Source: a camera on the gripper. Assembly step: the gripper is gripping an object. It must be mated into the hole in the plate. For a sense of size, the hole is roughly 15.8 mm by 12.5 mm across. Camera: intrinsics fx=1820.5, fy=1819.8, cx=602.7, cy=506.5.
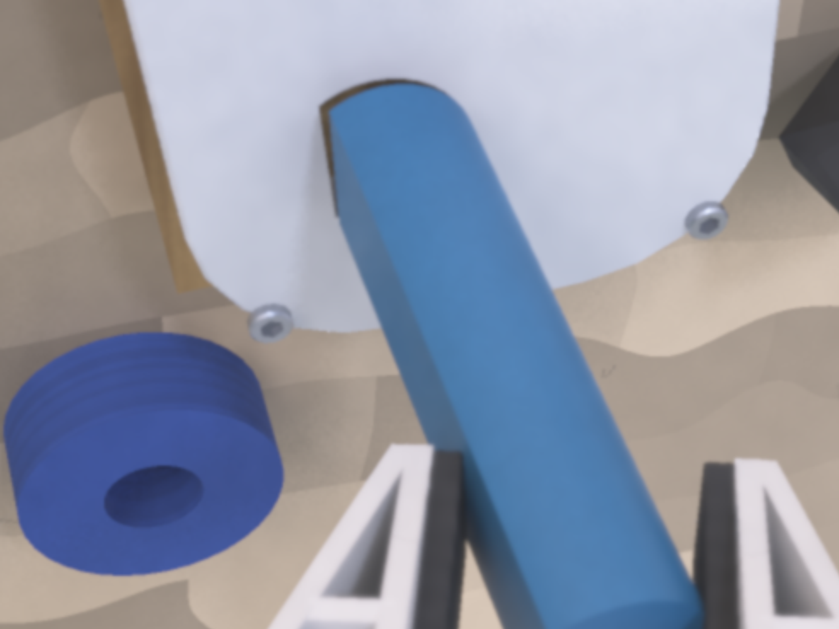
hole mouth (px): (379, 152)
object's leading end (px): (386, 158)
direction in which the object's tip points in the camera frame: [-0.35, -0.77, 0.54]
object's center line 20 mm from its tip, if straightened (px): (450, 333)
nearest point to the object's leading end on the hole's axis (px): (388, 176)
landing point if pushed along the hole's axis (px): (377, 134)

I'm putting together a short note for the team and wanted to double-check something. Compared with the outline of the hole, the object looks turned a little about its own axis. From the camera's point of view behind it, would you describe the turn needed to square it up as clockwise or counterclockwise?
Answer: Counterclockwise

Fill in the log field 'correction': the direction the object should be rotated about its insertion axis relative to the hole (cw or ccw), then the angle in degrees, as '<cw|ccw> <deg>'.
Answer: ccw 3

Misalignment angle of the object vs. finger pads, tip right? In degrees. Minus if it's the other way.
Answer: -22

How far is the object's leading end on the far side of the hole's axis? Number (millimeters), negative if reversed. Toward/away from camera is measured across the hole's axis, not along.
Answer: -2

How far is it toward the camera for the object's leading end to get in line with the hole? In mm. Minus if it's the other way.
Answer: -2

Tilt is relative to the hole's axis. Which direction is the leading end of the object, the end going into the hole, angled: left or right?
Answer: left
